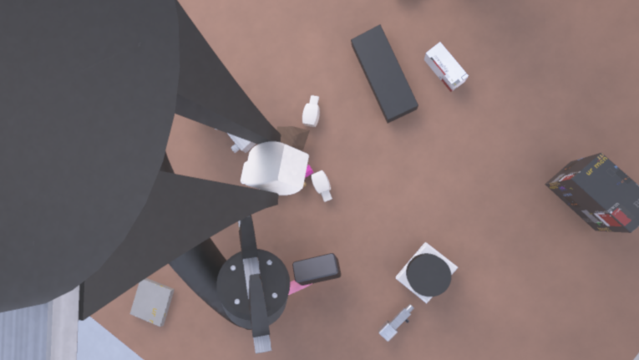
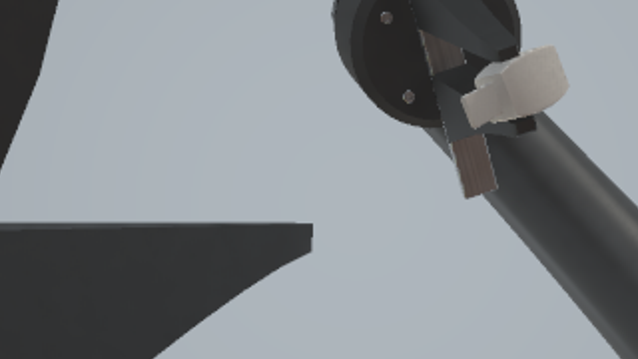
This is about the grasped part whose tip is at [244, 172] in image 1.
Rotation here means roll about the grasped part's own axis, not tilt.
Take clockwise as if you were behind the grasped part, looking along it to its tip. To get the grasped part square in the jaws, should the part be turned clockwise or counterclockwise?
counterclockwise
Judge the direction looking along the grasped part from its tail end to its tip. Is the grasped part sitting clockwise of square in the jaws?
yes
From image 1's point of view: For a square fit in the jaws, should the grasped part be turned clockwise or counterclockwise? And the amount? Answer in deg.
counterclockwise, 11°
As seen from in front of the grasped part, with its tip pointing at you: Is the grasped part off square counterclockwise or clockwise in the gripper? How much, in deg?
counterclockwise, 11°
